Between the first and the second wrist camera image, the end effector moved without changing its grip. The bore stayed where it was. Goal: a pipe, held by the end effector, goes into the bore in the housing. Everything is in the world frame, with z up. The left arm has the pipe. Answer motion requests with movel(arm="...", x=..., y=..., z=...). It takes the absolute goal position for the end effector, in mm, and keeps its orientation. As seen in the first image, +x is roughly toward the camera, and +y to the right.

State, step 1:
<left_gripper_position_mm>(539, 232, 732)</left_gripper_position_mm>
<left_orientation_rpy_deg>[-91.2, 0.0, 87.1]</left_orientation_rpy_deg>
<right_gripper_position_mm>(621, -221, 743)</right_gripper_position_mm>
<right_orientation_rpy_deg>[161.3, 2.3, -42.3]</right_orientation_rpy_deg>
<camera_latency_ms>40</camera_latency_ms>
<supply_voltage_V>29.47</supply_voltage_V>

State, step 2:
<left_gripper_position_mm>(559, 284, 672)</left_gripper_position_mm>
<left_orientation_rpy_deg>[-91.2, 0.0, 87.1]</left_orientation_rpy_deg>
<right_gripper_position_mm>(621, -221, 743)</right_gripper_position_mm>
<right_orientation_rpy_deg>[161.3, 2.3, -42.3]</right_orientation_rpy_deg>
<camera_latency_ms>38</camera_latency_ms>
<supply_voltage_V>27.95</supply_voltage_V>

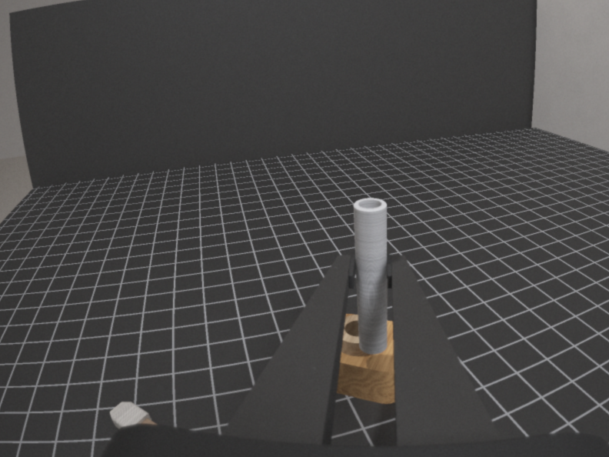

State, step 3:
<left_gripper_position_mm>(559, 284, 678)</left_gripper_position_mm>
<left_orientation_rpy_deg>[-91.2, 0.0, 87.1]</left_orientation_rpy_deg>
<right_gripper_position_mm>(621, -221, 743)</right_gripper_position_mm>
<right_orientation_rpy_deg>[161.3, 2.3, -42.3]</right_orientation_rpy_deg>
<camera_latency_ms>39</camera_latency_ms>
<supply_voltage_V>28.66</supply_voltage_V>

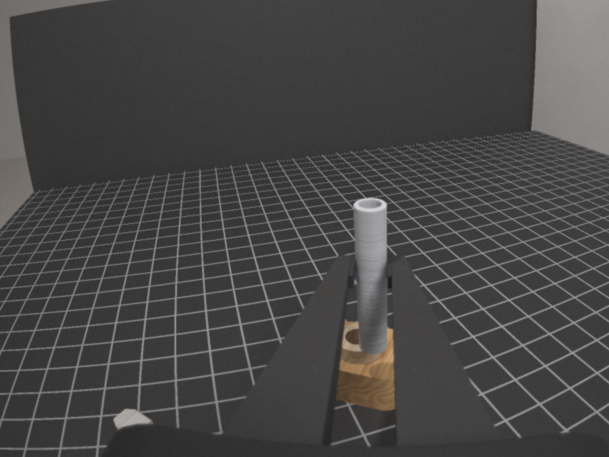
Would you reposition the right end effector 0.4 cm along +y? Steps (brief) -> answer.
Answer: Now at (621, -221, 743)
Move by (0, 4, 0)
x: 621 + 0 = 621
y: -221 + 4 = -217
z: 743 + 0 = 743
Final answer: movel(arm="right", x=621, y=-217, z=743)

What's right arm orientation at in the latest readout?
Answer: [161.3, 2.3, -42.3]

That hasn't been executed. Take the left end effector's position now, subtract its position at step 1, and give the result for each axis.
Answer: (20, 52, -54)
